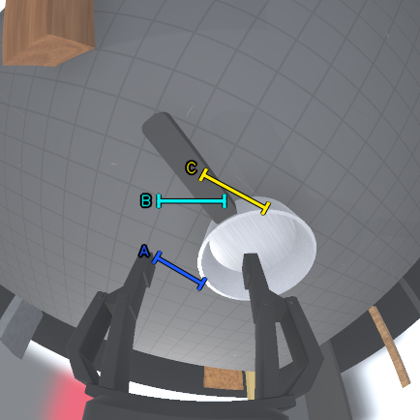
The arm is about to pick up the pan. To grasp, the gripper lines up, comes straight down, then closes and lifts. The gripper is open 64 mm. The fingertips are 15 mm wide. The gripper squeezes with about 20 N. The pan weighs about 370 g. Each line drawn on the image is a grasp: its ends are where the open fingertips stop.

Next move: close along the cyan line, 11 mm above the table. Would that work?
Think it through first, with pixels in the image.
Open fingertips: [158, 201] and [224, 201]
Way in: a finger hits the pan at [226, 220].
Answer: No
